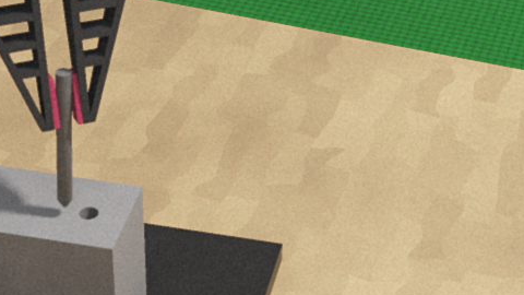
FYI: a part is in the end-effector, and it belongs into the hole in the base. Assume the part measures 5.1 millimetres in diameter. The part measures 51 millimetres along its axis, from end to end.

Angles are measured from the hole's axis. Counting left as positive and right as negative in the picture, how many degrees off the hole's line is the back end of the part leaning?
-3°
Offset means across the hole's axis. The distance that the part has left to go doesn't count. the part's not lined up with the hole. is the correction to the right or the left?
to the right
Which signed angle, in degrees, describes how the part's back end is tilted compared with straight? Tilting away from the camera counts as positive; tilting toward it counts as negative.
+2°
